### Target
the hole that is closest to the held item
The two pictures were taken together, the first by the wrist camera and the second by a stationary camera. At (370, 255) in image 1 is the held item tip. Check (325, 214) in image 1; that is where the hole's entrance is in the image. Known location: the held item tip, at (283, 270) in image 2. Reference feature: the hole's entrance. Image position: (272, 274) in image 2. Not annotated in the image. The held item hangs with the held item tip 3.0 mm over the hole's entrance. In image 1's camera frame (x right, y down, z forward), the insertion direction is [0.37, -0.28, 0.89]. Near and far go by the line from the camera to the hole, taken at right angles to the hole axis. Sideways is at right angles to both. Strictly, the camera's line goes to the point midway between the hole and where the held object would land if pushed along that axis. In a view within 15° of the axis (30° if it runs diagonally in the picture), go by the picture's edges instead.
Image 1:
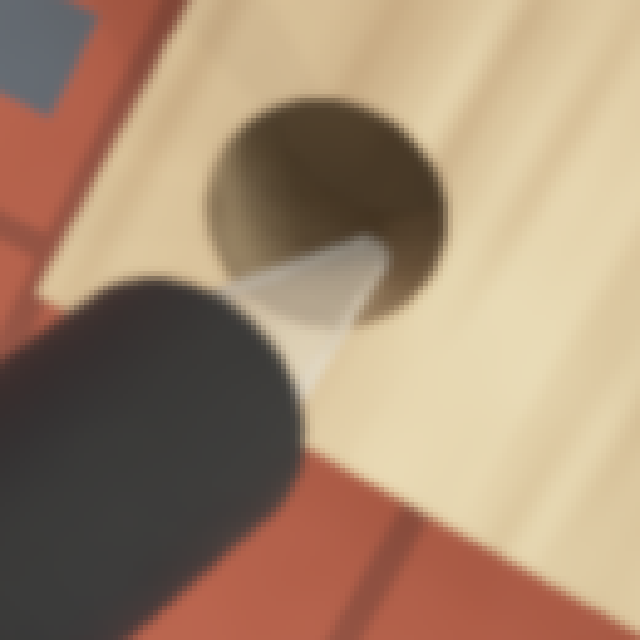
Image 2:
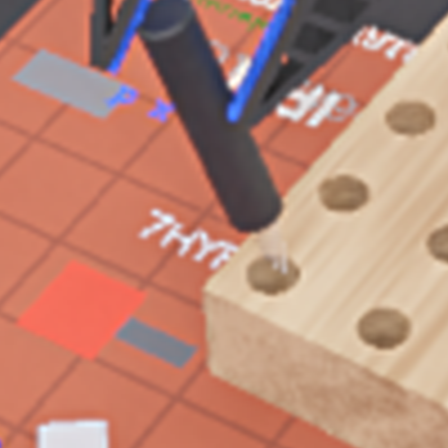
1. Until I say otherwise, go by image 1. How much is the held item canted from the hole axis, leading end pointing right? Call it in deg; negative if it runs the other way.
+12

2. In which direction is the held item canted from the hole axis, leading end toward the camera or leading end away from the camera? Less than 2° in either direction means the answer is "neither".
Toward

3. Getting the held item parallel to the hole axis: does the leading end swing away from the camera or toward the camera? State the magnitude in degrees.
Away, 9°
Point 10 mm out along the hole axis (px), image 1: (290, 273)
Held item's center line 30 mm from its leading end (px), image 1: (101, 467)
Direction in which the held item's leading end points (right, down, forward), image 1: [0.60, -0.30, 0.74]
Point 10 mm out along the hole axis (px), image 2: (271, 246)
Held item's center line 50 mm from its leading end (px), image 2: (219, 133)
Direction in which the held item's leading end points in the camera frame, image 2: [0.30, 0.65, 0.70]
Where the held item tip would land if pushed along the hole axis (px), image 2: (284, 278)
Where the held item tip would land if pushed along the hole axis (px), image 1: (380, 237)

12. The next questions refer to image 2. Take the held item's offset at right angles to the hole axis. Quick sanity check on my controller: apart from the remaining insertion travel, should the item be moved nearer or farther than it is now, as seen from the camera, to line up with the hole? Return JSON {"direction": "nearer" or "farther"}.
{"direction": "farther"}

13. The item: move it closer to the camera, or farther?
Farther
